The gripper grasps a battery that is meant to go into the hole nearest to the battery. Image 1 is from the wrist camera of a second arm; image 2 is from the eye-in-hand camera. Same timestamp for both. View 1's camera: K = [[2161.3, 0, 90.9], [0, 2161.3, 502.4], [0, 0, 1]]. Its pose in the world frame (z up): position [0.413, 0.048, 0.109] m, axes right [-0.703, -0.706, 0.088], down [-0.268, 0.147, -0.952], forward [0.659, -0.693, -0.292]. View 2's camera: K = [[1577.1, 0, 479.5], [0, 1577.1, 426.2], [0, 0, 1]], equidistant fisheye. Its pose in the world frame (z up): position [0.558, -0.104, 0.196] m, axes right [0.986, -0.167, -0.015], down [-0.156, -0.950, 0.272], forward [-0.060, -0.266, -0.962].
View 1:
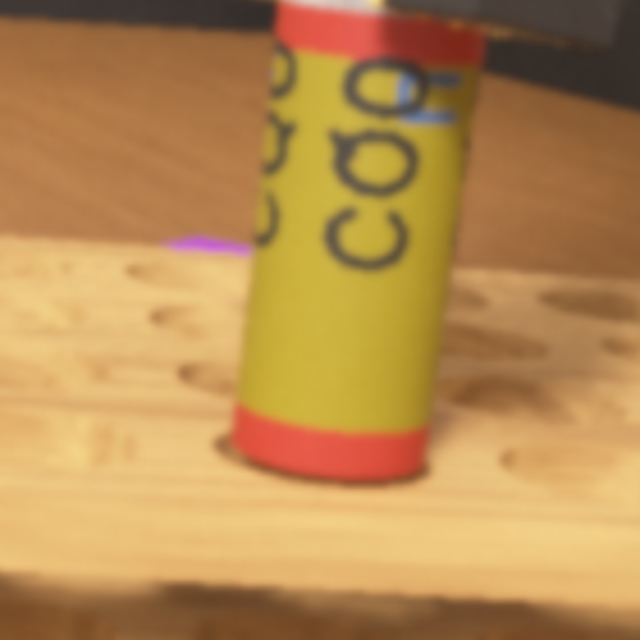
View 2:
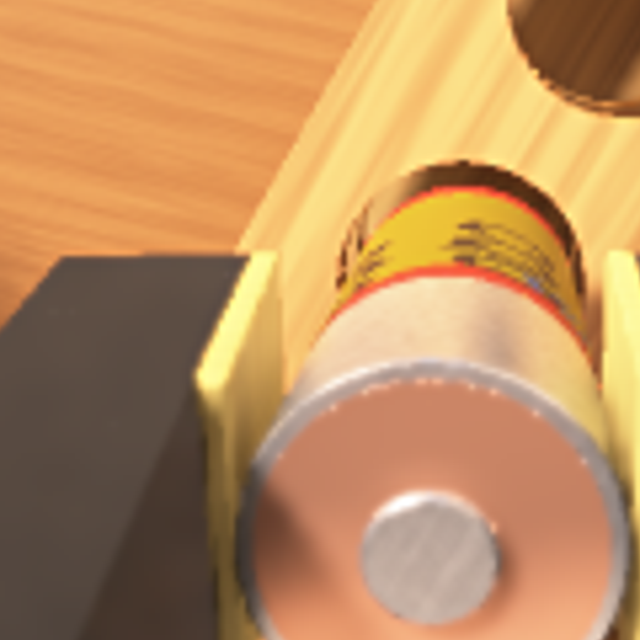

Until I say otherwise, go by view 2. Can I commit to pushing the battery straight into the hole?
Yes. It's lined up and straight, so push it straight in.

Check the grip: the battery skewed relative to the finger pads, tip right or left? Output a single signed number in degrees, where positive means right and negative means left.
+1
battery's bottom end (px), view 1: (327, 452)
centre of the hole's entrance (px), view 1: (322, 455)
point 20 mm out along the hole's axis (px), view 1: (345, 272)
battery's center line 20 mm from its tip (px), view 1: (350, 269)
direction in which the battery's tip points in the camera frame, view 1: [-0.09, 0.95, 0.29]
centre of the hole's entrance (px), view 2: (461, 285)
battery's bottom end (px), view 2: (463, 294)
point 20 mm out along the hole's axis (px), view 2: (454, 329)
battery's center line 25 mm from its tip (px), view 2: (456, 355)
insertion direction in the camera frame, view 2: [0.02, -0.27, 0.96]
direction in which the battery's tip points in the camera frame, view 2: [0.01, -0.27, 0.96]
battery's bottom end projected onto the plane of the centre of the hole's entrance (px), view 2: (463, 294)
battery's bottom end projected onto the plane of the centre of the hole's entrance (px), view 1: (327, 454)
